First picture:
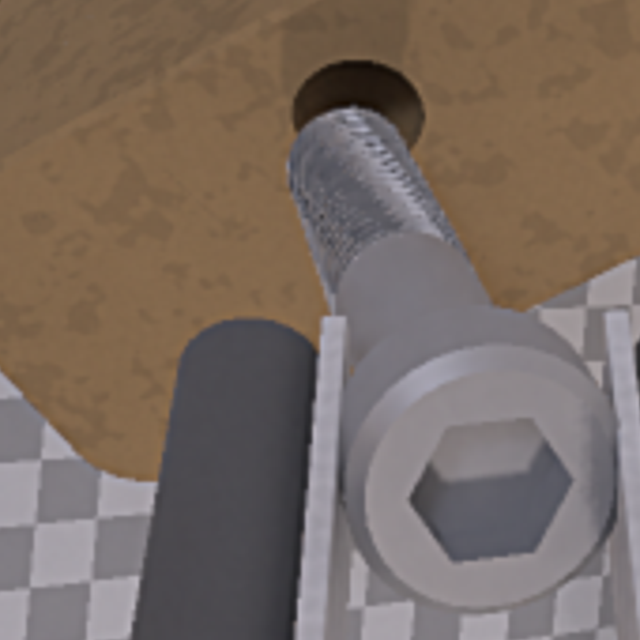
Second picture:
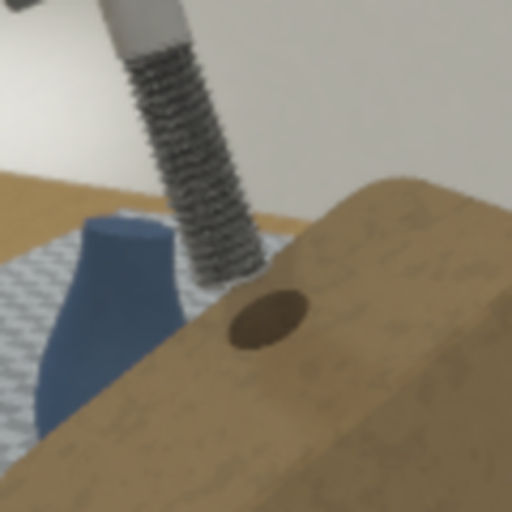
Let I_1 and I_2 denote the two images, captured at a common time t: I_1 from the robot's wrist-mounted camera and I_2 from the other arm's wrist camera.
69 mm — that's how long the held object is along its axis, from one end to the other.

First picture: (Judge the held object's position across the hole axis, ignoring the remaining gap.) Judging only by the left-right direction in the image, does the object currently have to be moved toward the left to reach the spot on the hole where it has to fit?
No
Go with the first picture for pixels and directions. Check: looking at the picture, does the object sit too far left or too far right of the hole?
Too far left
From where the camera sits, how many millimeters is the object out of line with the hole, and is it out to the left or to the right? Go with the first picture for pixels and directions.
0.8 mm, to the left
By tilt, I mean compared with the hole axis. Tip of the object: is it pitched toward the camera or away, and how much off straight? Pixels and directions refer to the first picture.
Away, 18°
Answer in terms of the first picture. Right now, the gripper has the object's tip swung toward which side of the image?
Left
